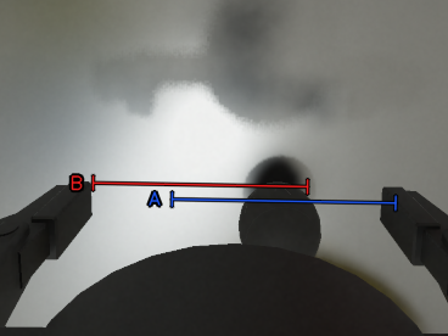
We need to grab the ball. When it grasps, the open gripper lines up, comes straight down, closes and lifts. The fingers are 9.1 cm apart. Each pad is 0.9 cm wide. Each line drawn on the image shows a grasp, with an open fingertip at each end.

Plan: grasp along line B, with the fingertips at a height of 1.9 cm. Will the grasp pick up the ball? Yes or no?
No
